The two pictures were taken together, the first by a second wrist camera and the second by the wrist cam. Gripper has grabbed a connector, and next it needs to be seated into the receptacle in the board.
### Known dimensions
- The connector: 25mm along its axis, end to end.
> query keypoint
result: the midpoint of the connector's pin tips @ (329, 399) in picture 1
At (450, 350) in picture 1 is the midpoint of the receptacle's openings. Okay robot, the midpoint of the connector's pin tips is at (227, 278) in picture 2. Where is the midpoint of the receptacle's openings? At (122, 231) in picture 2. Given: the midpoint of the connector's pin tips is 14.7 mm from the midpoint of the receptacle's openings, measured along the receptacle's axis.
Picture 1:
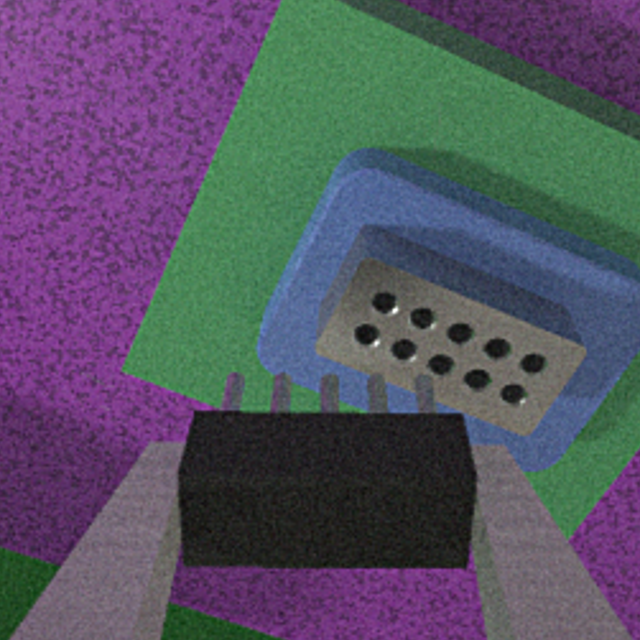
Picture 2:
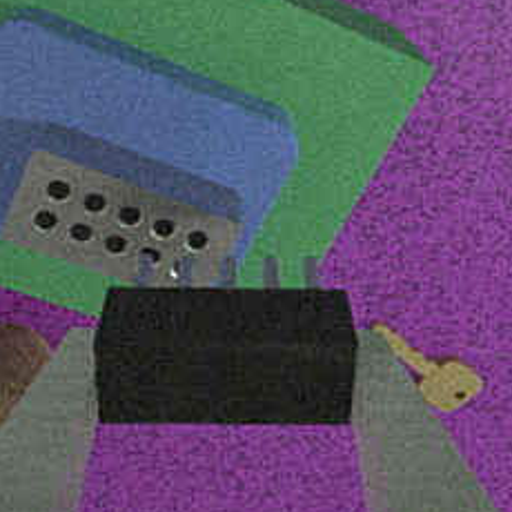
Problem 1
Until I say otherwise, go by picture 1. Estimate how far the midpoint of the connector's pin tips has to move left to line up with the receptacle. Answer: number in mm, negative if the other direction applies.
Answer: -23
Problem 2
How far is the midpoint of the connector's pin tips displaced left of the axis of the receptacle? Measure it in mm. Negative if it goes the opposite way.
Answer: 23
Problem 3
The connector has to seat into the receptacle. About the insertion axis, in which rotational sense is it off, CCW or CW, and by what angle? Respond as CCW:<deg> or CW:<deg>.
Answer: CCW:24
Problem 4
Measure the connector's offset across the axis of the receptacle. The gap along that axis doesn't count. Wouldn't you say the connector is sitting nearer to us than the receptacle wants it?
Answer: Yes
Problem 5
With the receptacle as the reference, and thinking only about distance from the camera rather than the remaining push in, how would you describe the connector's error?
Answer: Closer to the camera than the target
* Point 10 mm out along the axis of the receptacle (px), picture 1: (456, 386)
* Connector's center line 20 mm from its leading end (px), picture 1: (327, 496)
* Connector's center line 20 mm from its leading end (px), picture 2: (226, 361)
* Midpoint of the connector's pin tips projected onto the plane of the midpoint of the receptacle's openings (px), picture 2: (226, 232)
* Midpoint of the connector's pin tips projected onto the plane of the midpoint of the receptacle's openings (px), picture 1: (332, 345)
